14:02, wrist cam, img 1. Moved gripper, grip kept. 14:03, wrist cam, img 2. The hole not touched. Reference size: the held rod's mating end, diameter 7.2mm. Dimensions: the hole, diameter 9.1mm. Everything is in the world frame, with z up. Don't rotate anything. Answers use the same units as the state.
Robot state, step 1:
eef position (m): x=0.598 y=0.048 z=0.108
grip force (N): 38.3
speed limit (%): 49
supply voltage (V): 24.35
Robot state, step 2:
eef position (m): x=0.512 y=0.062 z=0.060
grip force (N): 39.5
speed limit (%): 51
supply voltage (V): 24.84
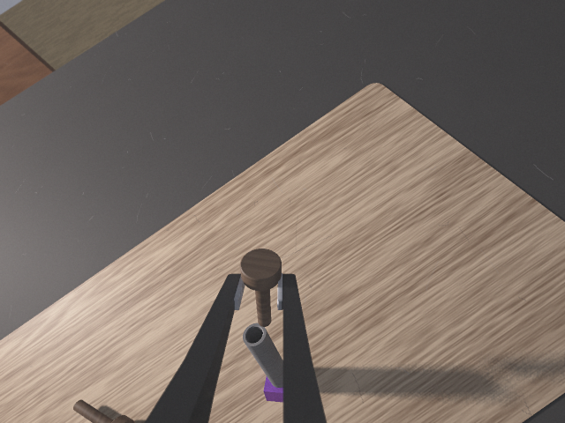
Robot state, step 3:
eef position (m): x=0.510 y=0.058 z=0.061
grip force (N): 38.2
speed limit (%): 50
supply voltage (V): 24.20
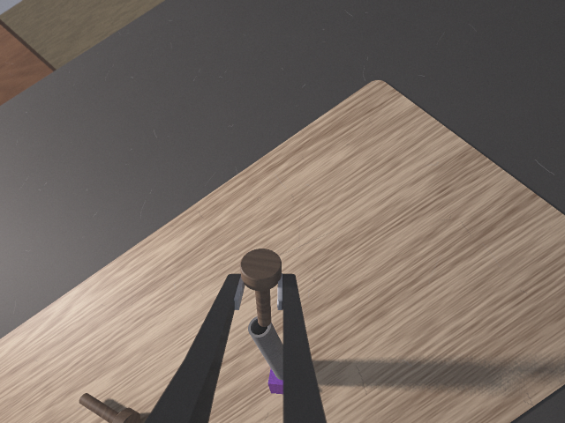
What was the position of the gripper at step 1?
x=0.598 y=0.048 z=0.108
